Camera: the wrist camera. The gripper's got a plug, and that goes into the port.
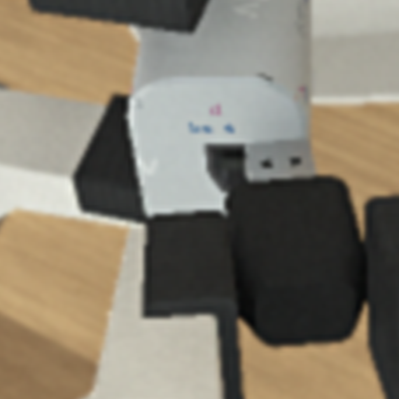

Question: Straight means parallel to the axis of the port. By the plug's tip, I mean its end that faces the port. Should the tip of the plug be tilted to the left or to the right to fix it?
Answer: The tip should be tilted to the right.

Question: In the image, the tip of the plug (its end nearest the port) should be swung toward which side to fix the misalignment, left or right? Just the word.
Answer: right

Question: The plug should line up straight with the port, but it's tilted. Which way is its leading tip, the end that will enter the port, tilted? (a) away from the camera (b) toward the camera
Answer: a

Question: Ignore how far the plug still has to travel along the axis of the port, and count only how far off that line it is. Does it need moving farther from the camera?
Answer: Yes.

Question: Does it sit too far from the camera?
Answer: No.

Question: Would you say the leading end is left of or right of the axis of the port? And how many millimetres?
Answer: Right, 4 mm

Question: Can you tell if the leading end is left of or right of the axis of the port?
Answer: Right

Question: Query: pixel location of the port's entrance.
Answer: (246, 168)

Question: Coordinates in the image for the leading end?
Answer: (277, 164)

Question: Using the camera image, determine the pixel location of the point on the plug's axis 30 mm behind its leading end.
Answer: (304, 308)

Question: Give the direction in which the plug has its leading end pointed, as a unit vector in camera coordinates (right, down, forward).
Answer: [0.04, -0.52, 0.85]

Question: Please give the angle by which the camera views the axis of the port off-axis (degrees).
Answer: 48°

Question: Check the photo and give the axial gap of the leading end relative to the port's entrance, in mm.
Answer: 2 mm

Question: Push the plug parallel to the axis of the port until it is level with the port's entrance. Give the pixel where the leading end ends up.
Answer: (278, 154)

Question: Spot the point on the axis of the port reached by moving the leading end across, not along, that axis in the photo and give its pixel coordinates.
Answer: (245, 178)

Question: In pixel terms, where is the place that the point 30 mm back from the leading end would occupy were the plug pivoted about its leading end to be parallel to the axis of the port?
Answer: (266, 362)

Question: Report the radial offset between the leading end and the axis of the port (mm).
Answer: 5 mm
